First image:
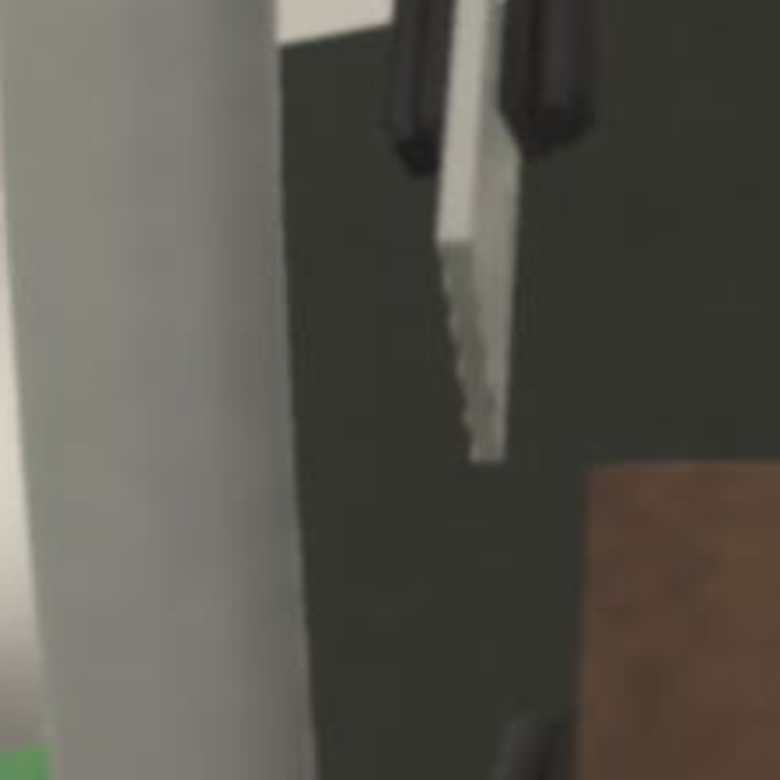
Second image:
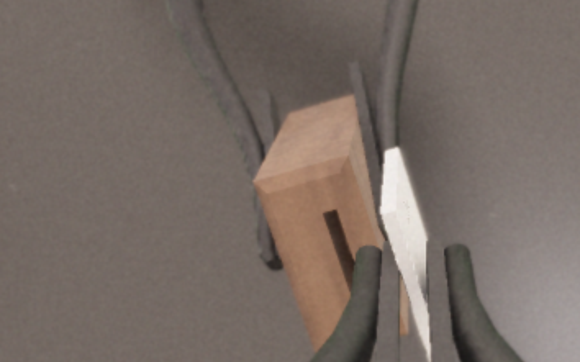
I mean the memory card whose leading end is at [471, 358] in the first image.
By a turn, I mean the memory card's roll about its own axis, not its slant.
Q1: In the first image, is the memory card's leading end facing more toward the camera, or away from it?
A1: Toward
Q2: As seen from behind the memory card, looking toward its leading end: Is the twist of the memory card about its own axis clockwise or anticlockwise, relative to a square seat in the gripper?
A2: Anticlockwise
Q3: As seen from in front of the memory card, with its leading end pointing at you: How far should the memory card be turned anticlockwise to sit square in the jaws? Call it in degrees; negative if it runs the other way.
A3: 16
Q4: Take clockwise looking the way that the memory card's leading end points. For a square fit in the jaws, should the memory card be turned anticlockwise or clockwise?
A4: Clockwise
